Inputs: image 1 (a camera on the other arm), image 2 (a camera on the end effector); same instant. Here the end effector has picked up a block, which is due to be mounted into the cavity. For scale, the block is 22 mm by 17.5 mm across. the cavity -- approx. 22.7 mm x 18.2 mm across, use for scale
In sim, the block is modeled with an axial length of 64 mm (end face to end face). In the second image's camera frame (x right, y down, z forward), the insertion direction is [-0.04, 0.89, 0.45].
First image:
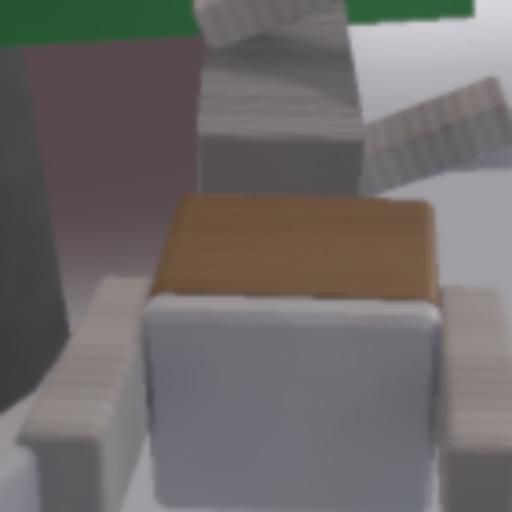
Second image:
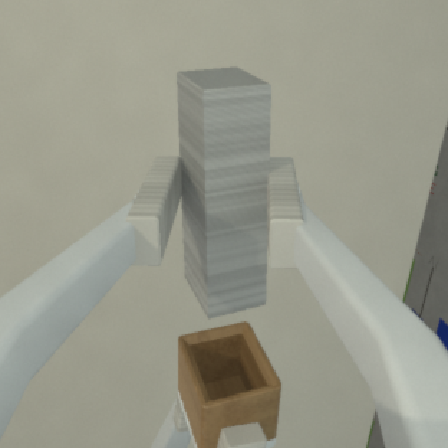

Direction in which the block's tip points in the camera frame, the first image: [0.05, 0.52, -0.85]
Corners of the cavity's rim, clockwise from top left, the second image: (189, 340), (242, 328), (268, 380), (210, 396)
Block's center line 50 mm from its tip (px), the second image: (222, 131)
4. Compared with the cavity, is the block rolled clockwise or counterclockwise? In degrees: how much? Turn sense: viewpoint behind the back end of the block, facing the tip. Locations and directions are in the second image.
Counterclockwise, 2 degrees
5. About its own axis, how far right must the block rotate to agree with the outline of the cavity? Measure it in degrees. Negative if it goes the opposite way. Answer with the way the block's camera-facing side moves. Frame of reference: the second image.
-2
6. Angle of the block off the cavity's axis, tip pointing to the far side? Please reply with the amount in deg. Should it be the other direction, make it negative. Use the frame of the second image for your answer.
-4
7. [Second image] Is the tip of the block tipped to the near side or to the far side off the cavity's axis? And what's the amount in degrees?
Near side, 4 degrees
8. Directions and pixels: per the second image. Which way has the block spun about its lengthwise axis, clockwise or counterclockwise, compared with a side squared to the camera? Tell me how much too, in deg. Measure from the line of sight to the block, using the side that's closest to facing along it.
Counterclockwise, 21 degrees
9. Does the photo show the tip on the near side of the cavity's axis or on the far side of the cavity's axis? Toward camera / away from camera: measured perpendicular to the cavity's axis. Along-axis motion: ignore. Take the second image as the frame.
Far side
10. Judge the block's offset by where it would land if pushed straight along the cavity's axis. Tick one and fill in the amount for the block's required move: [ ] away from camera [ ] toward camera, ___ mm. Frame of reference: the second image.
Toward camera, 4.3 mm
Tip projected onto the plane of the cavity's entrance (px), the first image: (266, 286)
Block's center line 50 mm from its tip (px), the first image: (275, 59)
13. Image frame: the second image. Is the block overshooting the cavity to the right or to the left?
left
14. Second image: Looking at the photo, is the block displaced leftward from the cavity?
Yes
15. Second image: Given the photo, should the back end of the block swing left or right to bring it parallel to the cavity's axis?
Right
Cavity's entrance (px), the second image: (227, 359)
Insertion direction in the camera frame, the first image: [-0.03, 0.51, -0.86]
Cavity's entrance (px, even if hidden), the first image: (306, 290)
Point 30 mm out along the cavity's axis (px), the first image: (318, 180)
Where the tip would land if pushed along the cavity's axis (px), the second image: (221, 349)
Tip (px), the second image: (223, 291)
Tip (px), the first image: (280, 199)
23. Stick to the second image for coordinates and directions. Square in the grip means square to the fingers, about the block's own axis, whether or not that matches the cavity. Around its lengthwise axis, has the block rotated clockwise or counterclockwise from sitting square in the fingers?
Counterclockwise
